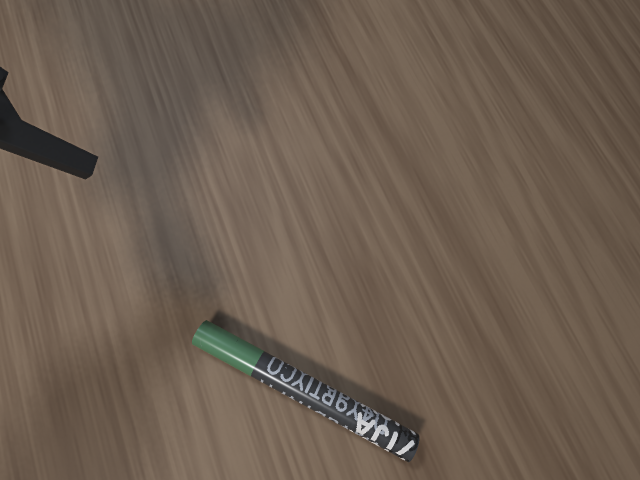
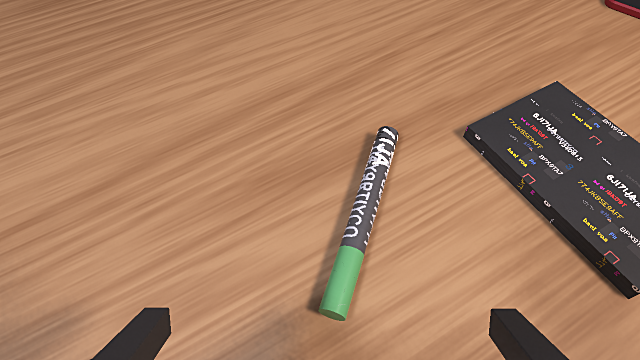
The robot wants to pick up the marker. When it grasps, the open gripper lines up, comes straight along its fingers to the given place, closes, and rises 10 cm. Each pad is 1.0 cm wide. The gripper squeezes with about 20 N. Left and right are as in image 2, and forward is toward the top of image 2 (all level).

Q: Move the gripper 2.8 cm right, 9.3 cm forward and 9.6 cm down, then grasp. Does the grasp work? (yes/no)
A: yes

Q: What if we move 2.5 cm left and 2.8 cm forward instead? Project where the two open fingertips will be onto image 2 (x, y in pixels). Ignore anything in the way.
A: (118, 240) and (400, 240)

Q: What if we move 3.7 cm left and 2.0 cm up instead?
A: (17, 303) and (380, 304)

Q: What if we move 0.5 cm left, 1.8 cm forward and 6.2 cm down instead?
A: (210, 316) and (426, 317)

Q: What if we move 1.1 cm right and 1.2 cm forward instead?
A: (209, 285) and (514, 286)

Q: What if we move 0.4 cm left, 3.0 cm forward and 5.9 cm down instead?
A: (215, 290) and (426, 290)

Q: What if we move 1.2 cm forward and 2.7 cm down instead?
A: (200, 307) and (459, 308)

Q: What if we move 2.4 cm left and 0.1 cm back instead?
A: (94, 324) and (412, 326)
